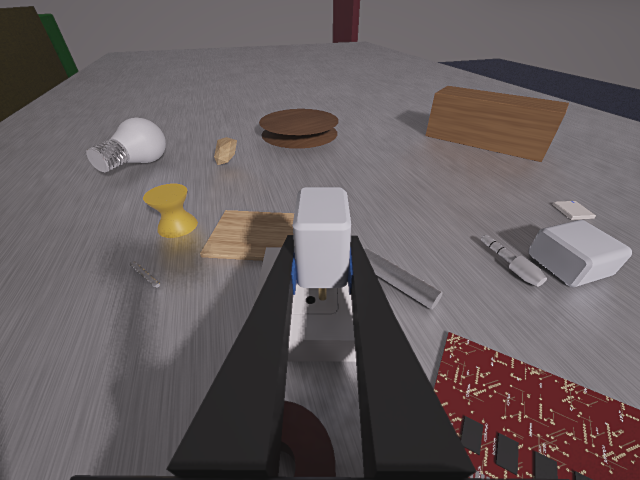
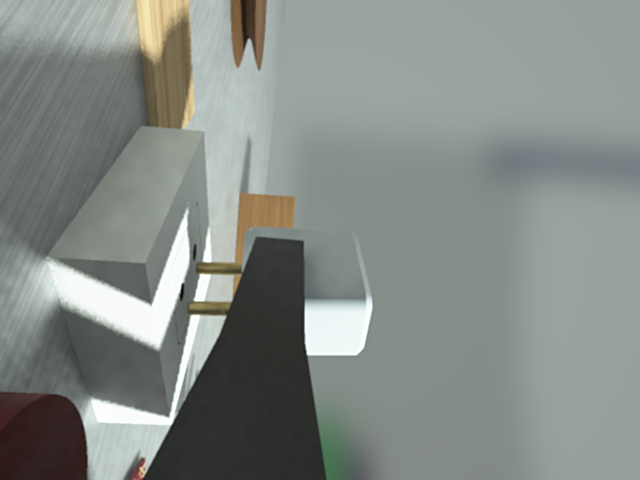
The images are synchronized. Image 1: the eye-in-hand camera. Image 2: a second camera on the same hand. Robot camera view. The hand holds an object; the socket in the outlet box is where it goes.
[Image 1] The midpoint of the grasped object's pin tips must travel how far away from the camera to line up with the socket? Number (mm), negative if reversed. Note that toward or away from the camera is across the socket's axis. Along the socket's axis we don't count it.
0
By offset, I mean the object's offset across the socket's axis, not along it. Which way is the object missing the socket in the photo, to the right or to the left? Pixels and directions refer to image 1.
It's missing it to the right.
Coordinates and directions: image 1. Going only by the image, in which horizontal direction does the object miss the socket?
Rightward
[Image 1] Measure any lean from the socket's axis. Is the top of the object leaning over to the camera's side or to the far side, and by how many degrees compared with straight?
To the far side, 4 degrees.
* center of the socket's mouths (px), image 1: (311, 287)
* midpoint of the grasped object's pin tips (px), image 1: (322, 286)
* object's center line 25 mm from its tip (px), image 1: (322, 252)
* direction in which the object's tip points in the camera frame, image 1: [0.01, 0.81, 0.58]
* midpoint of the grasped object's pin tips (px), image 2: (192, 287)
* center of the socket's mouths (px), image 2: (188, 271)
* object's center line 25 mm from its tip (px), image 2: (271, 288)
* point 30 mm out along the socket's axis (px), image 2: (285, 276)
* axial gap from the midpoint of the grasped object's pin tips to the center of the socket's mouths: 1 mm
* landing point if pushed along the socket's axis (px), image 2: (190, 287)
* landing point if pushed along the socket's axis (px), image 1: (322, 287)
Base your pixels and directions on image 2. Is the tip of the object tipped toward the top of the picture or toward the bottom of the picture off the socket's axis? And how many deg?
3 degrees down
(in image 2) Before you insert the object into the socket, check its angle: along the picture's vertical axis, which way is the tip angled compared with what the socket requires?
Down
